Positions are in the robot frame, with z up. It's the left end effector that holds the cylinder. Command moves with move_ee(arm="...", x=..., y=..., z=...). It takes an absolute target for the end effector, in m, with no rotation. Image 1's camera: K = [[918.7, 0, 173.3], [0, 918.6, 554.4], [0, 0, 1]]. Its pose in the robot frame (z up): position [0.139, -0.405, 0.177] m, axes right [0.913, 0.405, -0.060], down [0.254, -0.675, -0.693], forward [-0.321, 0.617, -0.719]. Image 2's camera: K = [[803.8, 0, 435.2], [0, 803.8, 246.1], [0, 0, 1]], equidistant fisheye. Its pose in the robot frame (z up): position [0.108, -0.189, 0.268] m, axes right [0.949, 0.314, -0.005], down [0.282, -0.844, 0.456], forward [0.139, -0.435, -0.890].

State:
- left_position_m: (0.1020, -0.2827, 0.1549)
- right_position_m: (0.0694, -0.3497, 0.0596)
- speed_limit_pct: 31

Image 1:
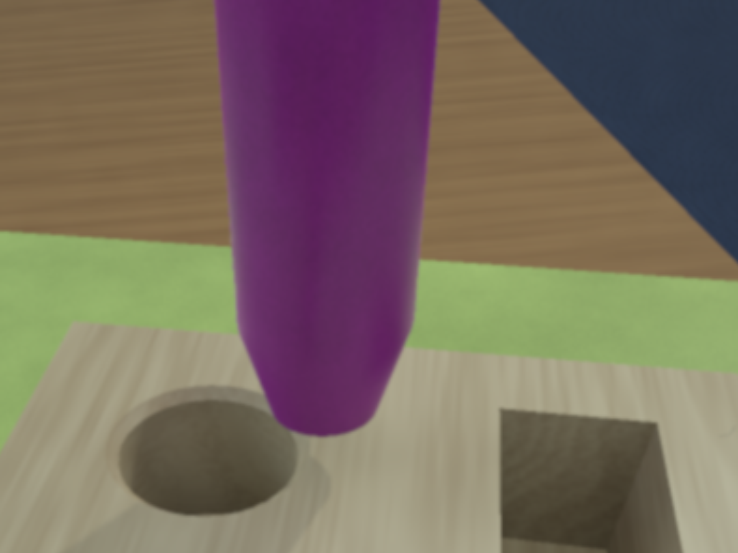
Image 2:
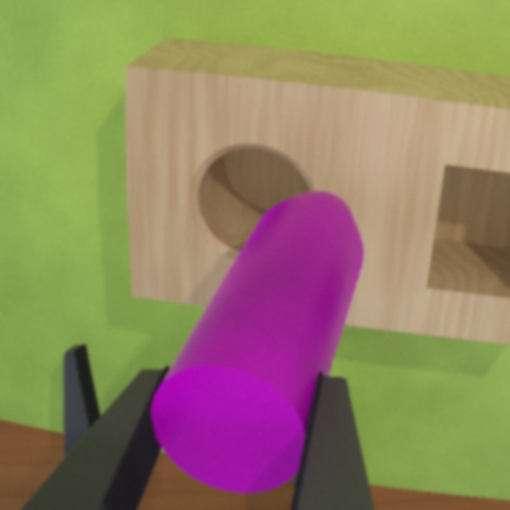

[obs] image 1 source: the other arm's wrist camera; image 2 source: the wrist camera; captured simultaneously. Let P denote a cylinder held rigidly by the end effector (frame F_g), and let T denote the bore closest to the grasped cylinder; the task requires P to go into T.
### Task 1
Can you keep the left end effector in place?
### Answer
move_ee(arm="left", x=0.1020, y=-0.2827, z=0.1549)
